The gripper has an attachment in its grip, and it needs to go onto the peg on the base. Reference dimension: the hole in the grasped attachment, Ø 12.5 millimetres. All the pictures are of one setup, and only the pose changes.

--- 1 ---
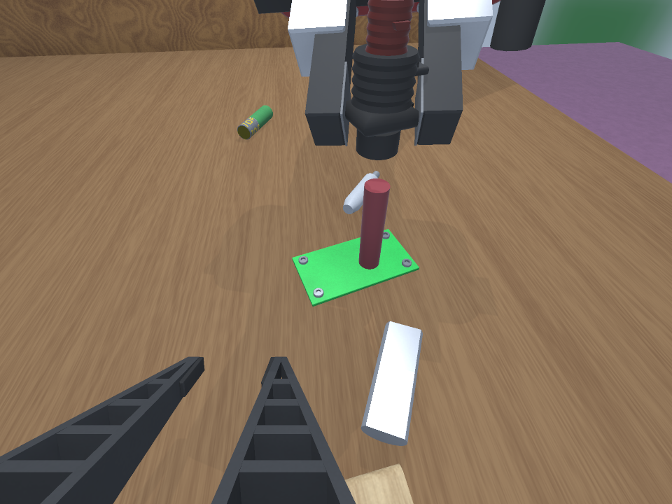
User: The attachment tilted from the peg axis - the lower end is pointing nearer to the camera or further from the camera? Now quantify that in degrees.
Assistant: Nearer, 0.2°

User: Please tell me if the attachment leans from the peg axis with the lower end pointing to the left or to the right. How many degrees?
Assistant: Right, 0.1°

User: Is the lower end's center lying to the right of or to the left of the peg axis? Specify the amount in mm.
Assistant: Left, 2 mm

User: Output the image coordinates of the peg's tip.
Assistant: (377, 185)

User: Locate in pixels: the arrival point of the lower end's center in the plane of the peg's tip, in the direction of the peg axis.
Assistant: (373, 185)

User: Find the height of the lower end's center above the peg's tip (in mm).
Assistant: 18 mm

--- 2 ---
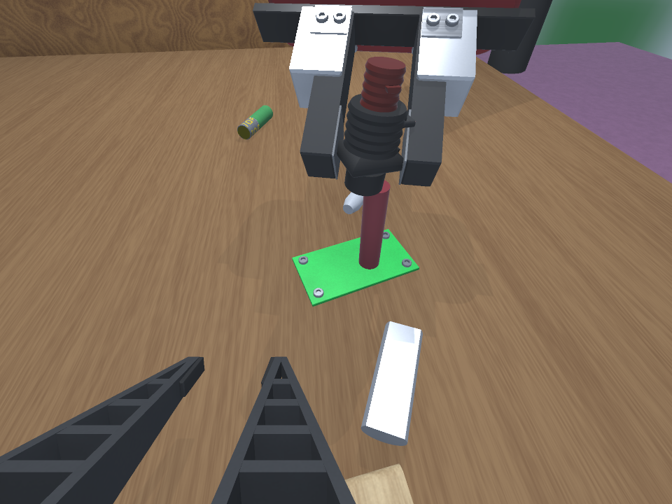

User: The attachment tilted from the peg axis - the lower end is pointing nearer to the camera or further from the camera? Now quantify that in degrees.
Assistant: Further, 0.3°

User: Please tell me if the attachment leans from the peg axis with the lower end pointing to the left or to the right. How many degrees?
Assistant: Left, 5.7°

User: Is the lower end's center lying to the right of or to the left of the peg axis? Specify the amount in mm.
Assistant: Left, 6 mm

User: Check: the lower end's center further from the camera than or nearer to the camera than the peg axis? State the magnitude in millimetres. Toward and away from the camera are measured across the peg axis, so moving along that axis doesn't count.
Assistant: Nearer, 2 mm

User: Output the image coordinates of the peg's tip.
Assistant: (377, 185)

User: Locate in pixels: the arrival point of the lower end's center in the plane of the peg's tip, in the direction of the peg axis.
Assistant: (363, 186)

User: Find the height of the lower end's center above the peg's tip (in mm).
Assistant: 1 mm
